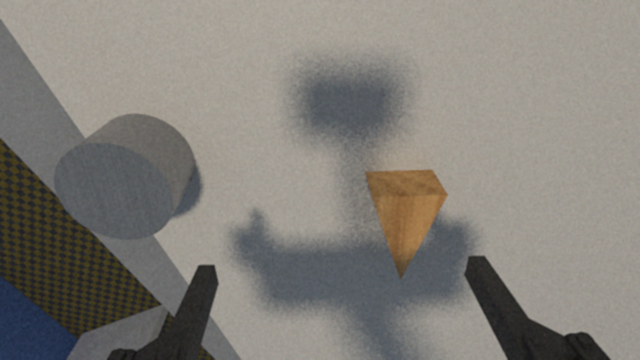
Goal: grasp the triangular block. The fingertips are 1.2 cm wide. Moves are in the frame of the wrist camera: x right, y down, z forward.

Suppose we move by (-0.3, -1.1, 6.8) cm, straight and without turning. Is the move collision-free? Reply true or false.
false

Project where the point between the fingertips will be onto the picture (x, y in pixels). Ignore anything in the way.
(330, 224)

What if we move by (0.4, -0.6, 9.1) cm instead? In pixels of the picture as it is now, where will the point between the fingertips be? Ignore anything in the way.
(339, 228)
